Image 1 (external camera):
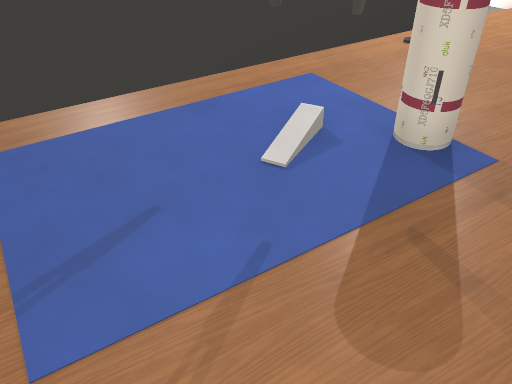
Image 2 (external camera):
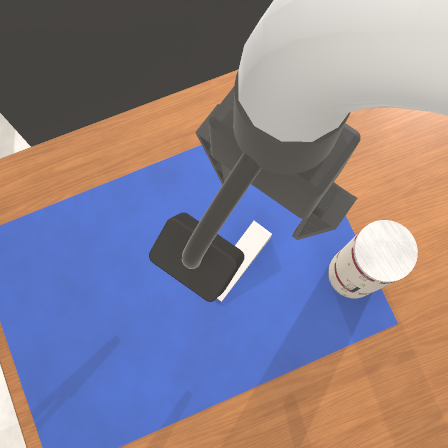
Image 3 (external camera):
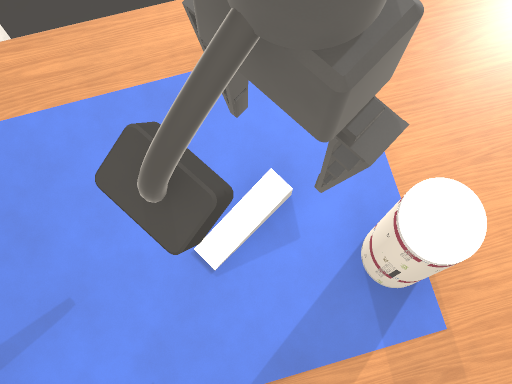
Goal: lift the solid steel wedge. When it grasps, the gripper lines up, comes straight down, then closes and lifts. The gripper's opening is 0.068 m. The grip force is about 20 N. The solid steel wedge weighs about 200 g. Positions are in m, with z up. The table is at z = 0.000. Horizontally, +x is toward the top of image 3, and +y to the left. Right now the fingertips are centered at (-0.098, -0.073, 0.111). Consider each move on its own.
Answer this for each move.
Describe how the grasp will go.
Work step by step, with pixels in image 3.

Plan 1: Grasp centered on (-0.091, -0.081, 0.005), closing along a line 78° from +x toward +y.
Open fingertips: (243, 171) and (326, 188)
Their height above the table: 0.005 m
Way in: clear.
The fingers overlap it by 0.016 m from their tips.
They meet a corner or a slope.
That's too steep for friction to hold.
Answer: It slips out as the fingers close.

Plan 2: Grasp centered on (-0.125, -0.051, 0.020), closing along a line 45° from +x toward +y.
Open fingertips: (216, 187) and (278, 247)
Their height above the table: 0.020 m
Way in: clear.
Between the pads: nothing. They close 0.006 m short of it.
Answer: The fingers miss it, and close on air.
